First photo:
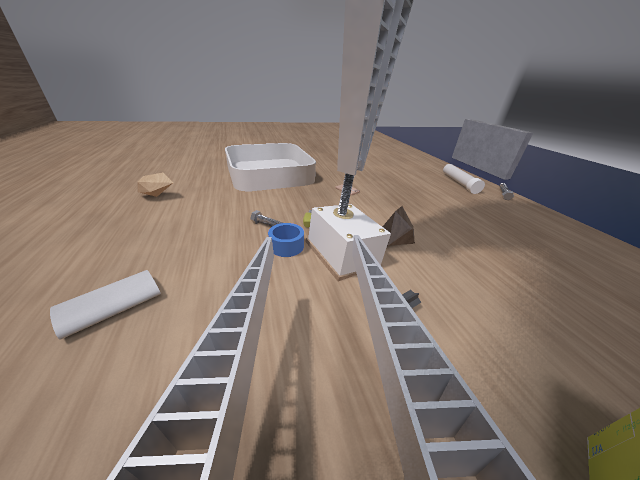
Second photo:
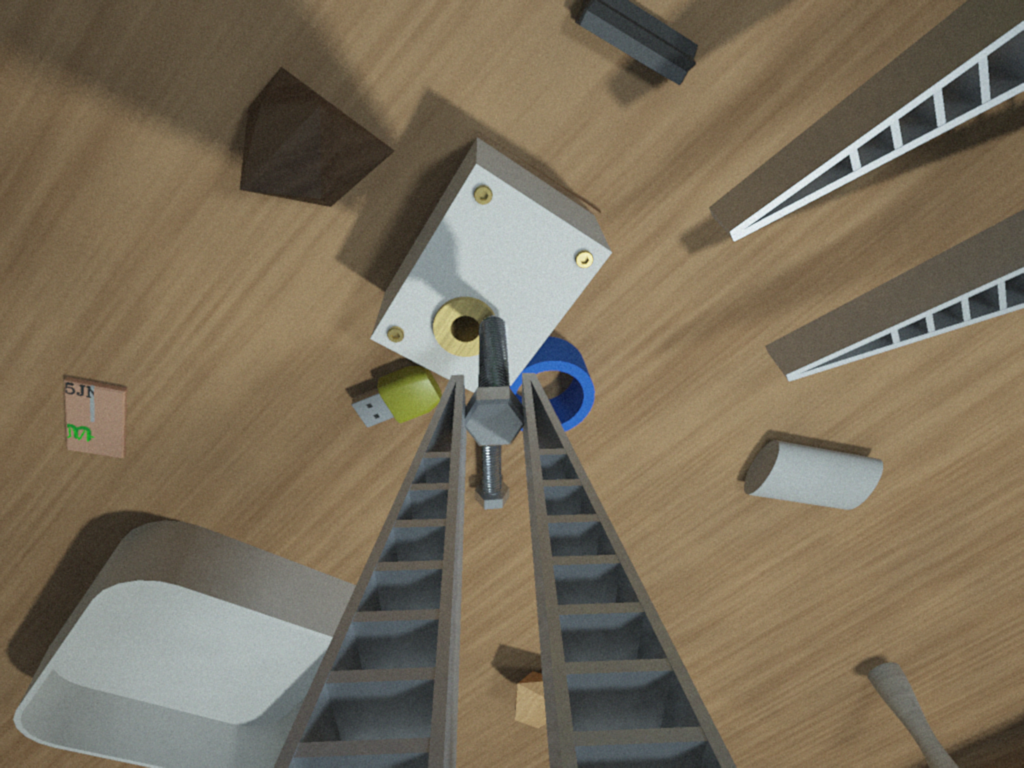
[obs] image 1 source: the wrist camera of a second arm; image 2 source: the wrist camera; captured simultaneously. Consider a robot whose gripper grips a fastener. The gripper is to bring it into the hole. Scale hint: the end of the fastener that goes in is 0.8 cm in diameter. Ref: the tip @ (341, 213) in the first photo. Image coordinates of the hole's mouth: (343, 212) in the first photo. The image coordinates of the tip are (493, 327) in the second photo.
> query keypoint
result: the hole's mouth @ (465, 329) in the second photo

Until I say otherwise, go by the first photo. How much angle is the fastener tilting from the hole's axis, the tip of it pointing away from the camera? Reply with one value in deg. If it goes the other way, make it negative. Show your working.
If it were straight, the fastener would be seen about 65° from end-on
It's seen about 66° from end-on
Its rear end leans 66 - 65 = 1° away from the camera, so its tip points toward the camera
So: -1
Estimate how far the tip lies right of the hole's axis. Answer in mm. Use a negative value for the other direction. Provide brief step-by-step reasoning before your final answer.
Tip at (341, 213), hole at (343, 212)
Gap along the axis ≈ 2.0 mm
Pushed straight in, it lands at (341, 215)
Its miss has a component of 1.5 px left
Scale that way ≈ 1.14 px/mm
Offset = 1.5 / 1.14 = 1.3 mm
So: -1.3
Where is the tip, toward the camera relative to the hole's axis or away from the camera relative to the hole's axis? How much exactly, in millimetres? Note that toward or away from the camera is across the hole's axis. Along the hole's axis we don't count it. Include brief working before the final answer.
The first photo: tip at (341, 213), hole at (343, 212)
The second photo: tip at (493, 327), hole at (465, 329)
Let g be the gap along the axis, d the offset away from the first photo's camera, and s the offset to the right in the first photo
s ≈ -1.4 mm
In the first photo it looks -1.5 mm out along the axis: 0.91 g + 0.41 d = -1.5
In the second photo it looks 7.9 mm across the axis (right is positive): -0.91 d - 0.41 s = 7.9
Solving: g = 2.0 mm, d = -8.1 mm
So: Toward, 8.1 mm
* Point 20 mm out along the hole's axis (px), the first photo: (347, 191)
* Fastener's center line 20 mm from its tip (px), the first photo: (346, 191)
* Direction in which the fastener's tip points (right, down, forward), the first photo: [-0.14, 0.85, 0.52]
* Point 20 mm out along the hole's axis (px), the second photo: (463, 364)
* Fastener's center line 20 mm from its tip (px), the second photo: (493, 362)
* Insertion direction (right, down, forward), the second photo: [-0.04, -0.53, 0.85]
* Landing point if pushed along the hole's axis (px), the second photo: (493, 324)
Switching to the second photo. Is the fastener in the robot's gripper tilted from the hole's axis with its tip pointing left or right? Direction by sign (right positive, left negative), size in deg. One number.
1
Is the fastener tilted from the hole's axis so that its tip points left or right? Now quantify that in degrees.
Right, 1 degree
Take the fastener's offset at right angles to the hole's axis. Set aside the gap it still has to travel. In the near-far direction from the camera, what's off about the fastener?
It's too near the camera.
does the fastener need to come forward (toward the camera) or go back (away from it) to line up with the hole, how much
back, 1.7 mm
